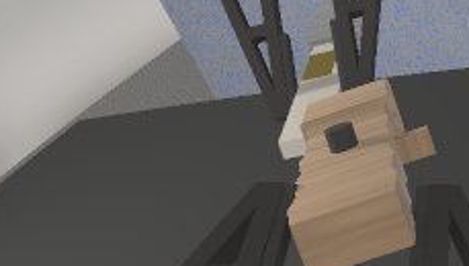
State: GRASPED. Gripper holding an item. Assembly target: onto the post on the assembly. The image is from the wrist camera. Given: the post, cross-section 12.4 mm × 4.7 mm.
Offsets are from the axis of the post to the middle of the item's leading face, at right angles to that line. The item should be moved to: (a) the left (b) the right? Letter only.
a
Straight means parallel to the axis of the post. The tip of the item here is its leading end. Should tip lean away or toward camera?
toward
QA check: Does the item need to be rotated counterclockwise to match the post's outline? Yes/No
No
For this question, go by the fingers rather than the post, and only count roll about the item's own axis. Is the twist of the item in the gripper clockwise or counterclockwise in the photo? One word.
counterclockwise
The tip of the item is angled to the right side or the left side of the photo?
It is angled to the left side.
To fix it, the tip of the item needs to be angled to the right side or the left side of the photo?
It needs to be angled to the right side.
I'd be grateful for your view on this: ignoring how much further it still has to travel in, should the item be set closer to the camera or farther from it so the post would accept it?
farther
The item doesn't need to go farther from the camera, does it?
Yes, it does.
